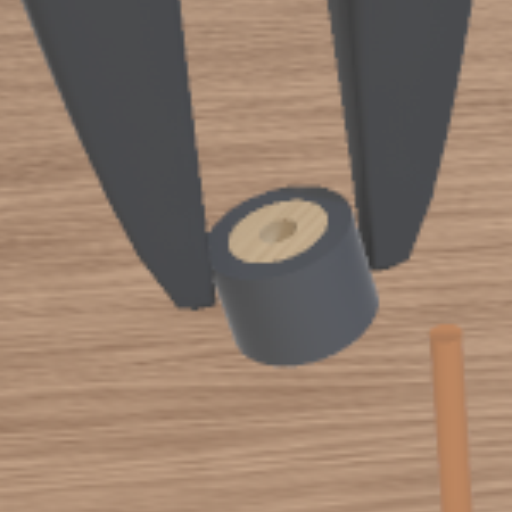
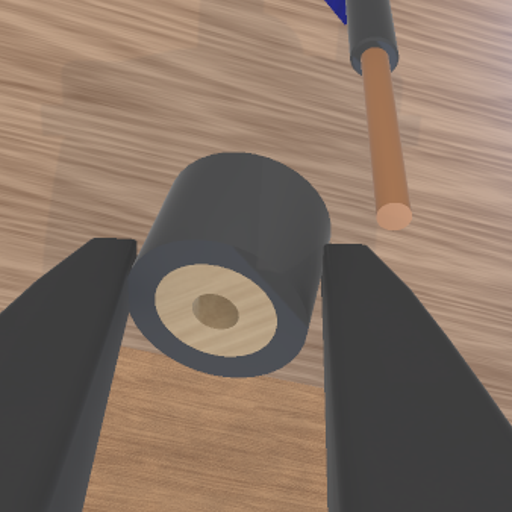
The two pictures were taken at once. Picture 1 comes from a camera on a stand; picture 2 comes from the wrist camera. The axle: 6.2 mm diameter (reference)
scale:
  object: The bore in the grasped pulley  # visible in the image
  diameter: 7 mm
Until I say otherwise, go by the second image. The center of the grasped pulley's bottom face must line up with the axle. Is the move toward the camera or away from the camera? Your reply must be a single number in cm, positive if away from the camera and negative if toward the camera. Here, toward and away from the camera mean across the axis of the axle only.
+0.6
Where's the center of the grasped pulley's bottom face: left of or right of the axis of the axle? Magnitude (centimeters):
left, 2.4 cm
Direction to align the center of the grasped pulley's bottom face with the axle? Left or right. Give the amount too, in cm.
right, 2.4 cm
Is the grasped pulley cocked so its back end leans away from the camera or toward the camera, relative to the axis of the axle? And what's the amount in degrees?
away, 0.8°
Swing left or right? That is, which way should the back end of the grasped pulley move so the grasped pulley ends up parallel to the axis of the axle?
right
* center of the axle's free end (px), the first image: (445, 333)
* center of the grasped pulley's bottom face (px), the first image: (307, 319)
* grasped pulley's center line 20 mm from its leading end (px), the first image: (278, 232)
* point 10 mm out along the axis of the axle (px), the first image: (442, 286)
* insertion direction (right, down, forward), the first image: [0.06, 0.91, 0.41]
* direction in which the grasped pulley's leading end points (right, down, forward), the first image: [0.23, 0.85, 0.47]
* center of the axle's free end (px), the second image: (394, 216)
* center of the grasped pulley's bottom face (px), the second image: (250, 215)
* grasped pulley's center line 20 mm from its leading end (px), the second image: (215, 310)
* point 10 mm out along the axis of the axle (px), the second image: (399, 258)
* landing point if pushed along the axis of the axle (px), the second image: (251, 191)
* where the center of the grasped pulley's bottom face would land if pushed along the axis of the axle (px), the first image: (309, 348)
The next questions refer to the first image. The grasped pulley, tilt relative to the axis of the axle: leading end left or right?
right
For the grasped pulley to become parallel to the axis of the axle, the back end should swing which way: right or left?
right
